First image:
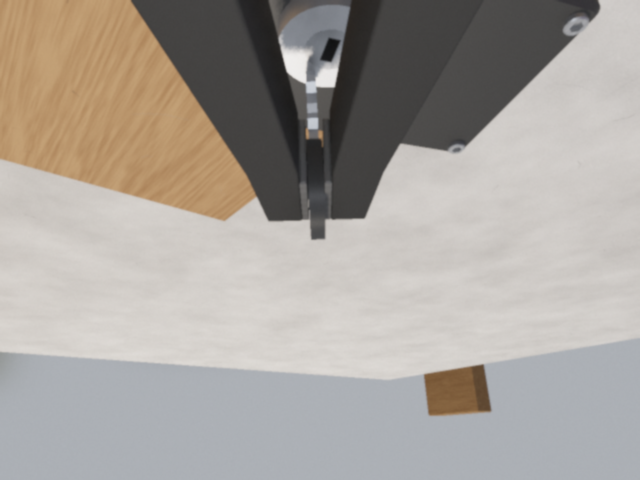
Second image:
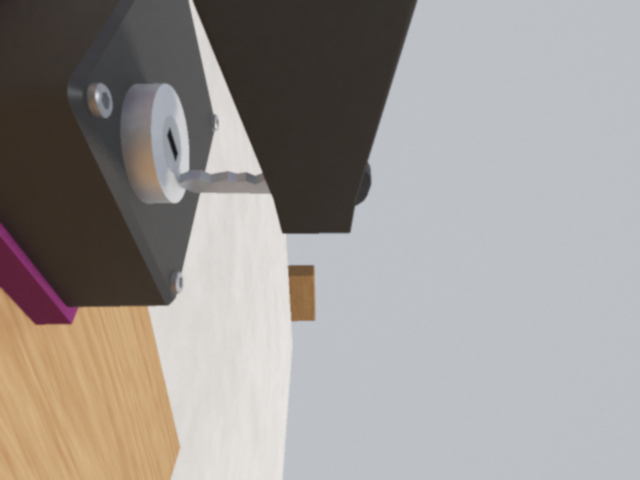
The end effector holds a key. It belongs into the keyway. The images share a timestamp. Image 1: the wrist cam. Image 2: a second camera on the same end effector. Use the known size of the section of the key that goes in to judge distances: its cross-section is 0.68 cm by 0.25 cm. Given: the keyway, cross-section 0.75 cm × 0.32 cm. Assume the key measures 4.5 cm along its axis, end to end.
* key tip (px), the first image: (310, 73)
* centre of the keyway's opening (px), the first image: (330, 50)
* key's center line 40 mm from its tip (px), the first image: (317, 214)
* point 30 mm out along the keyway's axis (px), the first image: (335, 151)
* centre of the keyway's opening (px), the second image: (172, 144)
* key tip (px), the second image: (180, 181)
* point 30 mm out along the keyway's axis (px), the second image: (305, 142)
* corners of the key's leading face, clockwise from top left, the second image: (180, 174), (181, 178), (180, 187), (179, 183)
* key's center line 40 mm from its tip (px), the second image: (348, 183)
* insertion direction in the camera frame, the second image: [-1.00, 0.01, 0.01]
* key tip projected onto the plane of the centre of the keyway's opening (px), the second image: (179, 181)
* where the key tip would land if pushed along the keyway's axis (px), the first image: (310, 72)

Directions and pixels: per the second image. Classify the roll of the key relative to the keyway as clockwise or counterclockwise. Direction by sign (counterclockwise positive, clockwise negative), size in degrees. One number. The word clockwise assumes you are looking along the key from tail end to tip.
17

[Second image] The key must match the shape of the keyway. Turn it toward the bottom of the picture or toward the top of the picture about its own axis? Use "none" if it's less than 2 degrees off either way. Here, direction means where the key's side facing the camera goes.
up

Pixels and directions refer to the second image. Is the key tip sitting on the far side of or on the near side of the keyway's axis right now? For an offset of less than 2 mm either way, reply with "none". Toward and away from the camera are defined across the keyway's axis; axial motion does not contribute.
far side

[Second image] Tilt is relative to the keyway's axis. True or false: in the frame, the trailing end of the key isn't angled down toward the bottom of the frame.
False

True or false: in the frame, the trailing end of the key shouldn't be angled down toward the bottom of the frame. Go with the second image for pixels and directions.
True

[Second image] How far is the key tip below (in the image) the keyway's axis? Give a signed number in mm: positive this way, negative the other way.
8.3

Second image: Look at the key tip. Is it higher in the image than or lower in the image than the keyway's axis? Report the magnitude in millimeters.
lower, 8.3 mm

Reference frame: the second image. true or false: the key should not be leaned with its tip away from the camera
false

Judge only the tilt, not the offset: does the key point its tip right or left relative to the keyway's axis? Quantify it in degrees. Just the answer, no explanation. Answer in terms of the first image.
left, 1 degree
